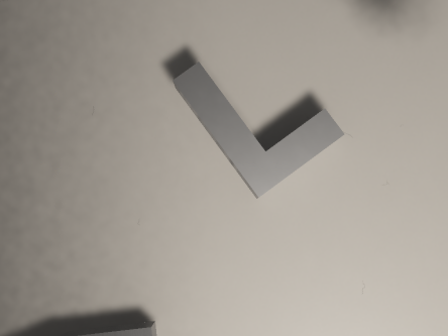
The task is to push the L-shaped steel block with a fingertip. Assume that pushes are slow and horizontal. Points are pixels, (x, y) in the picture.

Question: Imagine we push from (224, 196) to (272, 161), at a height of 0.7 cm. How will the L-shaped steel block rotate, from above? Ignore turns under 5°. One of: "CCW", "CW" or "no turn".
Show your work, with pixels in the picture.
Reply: In the picture, it goes mostly right.
The center of mass is at (253, 136).
The push's line passes below the center of mass.
Pushing right, below the center of mass, turns it counterclockwise.
Answer: CCW
